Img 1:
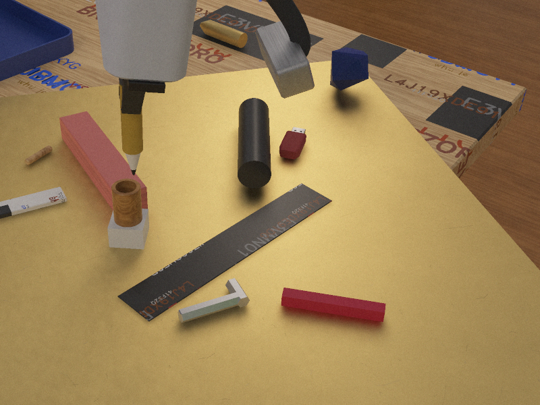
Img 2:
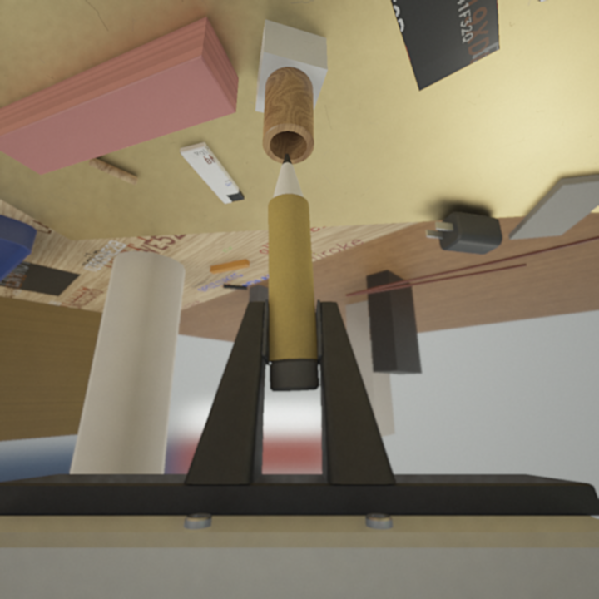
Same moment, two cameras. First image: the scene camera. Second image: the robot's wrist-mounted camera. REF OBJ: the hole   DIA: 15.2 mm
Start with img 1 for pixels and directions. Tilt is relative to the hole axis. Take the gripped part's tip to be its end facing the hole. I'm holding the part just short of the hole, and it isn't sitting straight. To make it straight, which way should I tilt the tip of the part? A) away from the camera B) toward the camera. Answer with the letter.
B
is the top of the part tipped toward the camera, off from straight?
yes
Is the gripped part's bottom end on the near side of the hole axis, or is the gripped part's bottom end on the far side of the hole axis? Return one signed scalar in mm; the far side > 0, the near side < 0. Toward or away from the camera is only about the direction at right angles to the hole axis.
1
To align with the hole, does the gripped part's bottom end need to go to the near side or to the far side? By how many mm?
Near side, 1 mm
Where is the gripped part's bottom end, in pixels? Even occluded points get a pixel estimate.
(133, 174)
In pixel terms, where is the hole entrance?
(126, 186)
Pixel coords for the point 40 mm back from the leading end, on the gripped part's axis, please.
(132, 128)
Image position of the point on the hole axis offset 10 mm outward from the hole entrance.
(125, 175)
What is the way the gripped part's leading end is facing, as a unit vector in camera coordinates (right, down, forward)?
[-0.08, 0.77, 0.63]
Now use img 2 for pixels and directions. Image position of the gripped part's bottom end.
(286, 154)
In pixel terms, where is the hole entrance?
(288, 146)
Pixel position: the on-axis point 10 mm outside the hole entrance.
(288, 166)
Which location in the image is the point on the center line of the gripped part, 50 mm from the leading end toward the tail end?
(291, 277)
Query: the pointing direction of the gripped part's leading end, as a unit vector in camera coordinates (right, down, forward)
[-0.04, -0.95, 0.31]
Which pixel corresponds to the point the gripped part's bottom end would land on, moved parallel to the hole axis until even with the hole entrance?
(287, 134)
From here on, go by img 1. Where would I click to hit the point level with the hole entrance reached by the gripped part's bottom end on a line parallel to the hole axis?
(134, 185)
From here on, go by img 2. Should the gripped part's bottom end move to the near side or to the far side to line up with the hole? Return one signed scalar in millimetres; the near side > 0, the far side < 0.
-6
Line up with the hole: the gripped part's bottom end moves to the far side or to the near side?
Far side
